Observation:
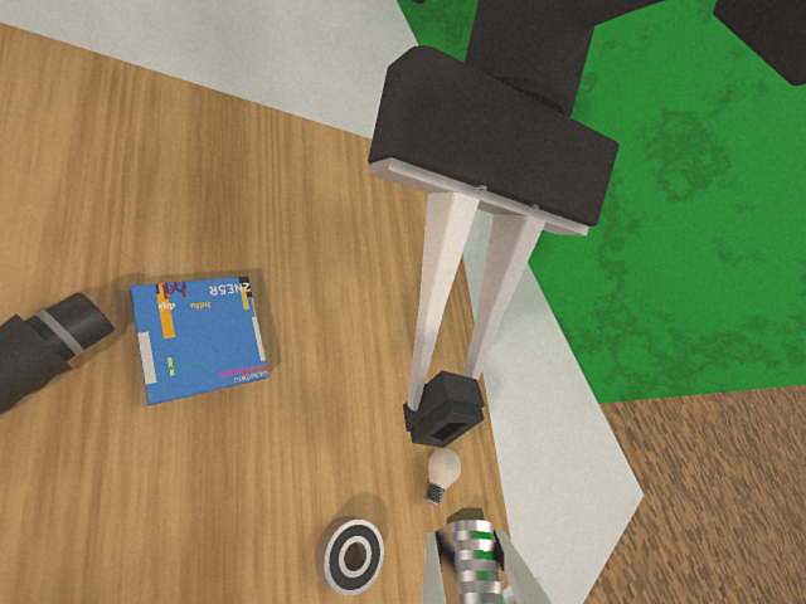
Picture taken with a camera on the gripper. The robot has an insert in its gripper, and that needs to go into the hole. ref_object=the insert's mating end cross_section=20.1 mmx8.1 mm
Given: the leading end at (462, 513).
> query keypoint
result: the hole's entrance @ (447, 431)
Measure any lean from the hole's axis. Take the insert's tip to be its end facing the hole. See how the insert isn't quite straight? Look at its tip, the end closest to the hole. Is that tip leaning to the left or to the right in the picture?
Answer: Right
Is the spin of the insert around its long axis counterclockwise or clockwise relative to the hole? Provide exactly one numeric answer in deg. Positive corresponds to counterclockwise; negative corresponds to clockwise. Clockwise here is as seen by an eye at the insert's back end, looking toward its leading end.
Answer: 9
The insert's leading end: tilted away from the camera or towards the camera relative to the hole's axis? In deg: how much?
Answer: 2° away
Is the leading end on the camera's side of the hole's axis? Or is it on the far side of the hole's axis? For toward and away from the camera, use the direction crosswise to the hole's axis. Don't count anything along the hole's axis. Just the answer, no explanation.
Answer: camera's side
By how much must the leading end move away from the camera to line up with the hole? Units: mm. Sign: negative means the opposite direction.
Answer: 10
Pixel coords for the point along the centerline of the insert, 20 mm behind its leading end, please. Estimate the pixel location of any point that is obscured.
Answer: (468, 568)
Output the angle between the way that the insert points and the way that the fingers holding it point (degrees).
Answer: 45
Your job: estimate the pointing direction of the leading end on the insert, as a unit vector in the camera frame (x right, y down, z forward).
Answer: [-0.02, -0.72, 0.70]
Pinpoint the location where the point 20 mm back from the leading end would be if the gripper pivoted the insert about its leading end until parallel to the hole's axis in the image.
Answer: (473, 567)
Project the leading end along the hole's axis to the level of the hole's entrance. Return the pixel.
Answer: (443, 423)
